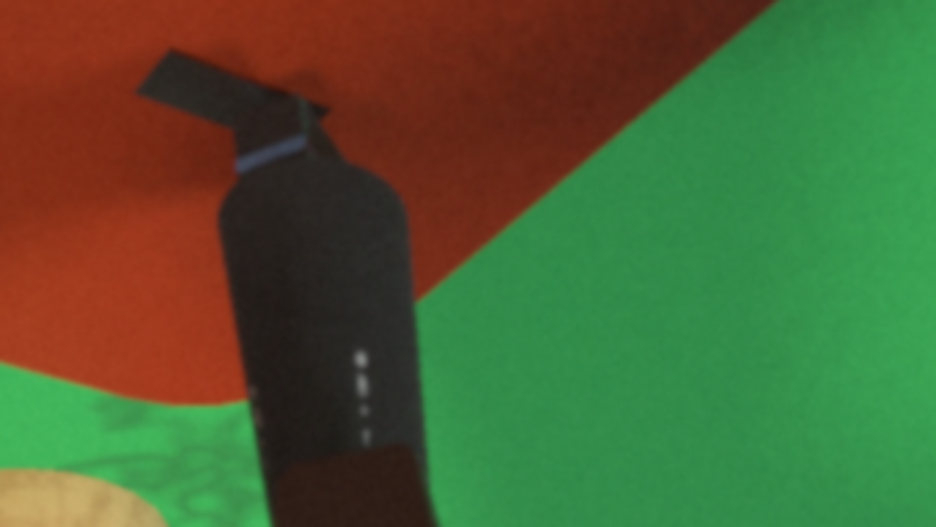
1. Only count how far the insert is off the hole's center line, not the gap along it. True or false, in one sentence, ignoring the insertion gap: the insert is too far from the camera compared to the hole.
True, it is too far from the camera.
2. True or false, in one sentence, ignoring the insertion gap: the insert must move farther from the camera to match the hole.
False, it must not move farther from the camera.
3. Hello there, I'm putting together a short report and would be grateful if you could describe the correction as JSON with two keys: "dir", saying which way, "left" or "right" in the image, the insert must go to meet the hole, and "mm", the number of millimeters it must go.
{"dir": "left", "mm": 4.2}
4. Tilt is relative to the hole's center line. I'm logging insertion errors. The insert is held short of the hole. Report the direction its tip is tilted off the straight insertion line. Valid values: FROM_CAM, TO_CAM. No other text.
TO_CAM
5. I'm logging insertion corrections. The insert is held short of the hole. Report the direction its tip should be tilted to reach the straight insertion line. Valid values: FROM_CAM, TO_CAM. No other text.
FROM_CAM
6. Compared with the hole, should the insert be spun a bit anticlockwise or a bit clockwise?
anticlockwise
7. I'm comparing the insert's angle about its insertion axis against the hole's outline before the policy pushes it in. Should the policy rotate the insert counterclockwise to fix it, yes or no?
Yes.
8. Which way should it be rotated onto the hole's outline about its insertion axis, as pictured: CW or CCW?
CCW
